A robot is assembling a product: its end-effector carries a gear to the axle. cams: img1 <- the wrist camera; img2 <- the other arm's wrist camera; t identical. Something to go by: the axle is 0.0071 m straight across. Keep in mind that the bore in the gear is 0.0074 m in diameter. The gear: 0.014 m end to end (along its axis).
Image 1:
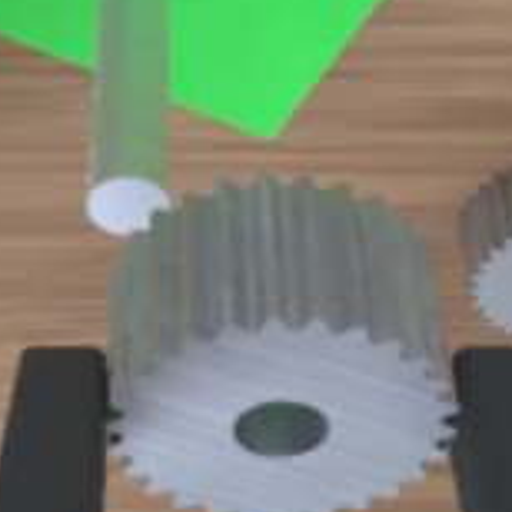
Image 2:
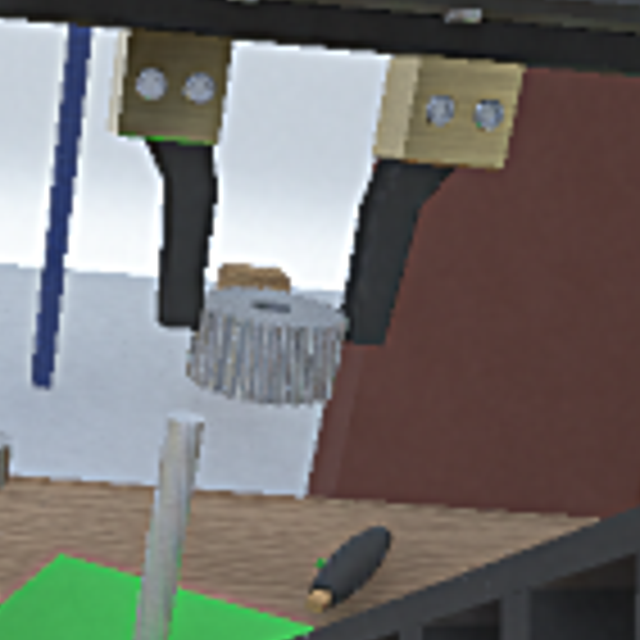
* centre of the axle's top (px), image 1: (128, 206)
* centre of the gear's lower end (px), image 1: (272, 285)
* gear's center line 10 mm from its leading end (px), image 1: (278, 385)
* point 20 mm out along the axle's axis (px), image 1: (123, 394)
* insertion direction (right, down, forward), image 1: [0.00, -0.68, 0.73]
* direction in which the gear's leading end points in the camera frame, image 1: [0.00, -0.70, 0.71]
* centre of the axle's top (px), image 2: (186, 417)
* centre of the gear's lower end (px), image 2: (258, 381)
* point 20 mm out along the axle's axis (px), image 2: (203, 311)
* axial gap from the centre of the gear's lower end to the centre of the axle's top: 0.008 m
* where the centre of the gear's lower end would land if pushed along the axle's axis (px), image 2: (250, 423)
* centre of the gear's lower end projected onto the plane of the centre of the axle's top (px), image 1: (267, 214)
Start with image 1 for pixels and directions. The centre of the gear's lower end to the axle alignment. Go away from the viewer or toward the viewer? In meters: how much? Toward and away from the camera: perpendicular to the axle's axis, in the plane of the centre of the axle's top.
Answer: 0.001 m toward
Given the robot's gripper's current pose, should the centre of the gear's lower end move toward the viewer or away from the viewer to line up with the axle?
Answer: toward
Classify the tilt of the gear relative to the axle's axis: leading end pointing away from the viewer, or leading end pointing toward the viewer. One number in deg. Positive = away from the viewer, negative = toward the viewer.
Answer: -1
